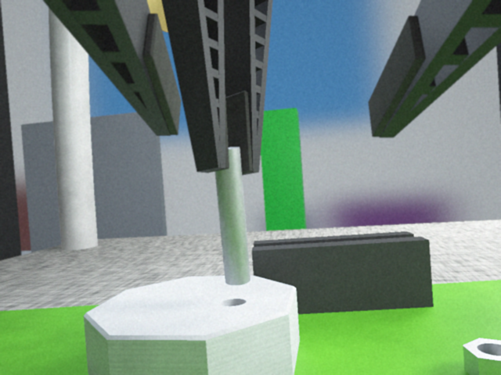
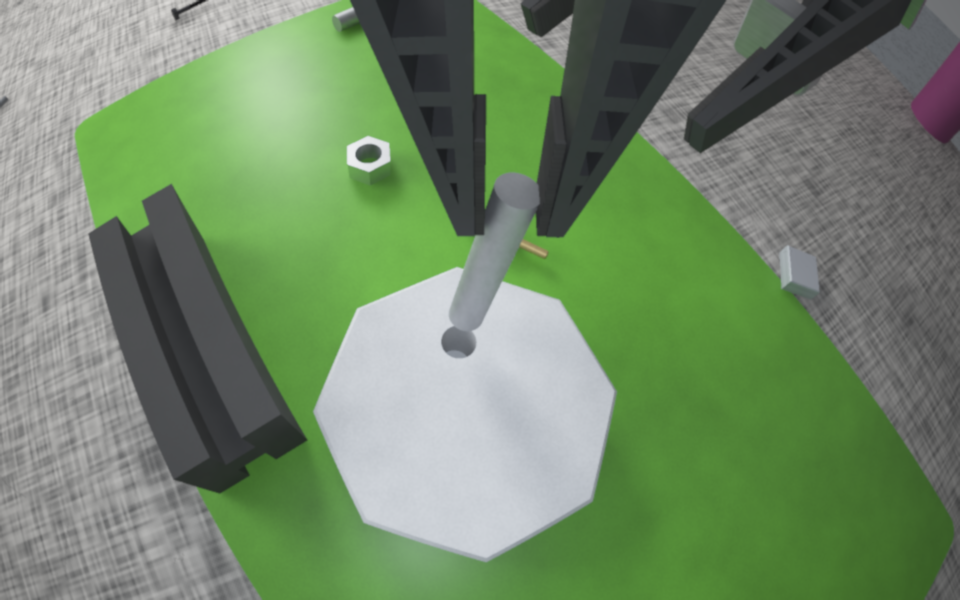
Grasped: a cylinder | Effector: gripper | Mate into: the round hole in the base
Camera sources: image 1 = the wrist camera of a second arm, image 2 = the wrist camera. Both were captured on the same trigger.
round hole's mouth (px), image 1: x=233, y=302
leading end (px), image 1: x=237, y=280
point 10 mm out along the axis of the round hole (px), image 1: x=231, y=280
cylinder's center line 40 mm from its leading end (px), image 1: x=230, y=191
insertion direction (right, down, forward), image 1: [0.07, 1.00, 0.02]
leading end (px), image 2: x=466, y=315
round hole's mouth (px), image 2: x=458, y=341
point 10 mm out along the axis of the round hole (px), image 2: x=461, y=330
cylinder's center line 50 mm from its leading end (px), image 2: x=508, y=214
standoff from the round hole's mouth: 10.7 mm
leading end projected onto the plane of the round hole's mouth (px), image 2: x=463, y=328
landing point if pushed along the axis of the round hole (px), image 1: x=239, y=304

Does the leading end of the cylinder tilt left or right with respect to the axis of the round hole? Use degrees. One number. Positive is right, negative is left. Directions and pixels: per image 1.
1

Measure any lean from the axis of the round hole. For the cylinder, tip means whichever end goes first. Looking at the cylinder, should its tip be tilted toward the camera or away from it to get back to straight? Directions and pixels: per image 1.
toward

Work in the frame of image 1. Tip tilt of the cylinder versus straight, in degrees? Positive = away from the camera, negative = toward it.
+8°

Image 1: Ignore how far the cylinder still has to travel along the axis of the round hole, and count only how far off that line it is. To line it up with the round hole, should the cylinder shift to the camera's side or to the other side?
the other side

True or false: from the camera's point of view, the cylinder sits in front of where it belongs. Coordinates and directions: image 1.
True
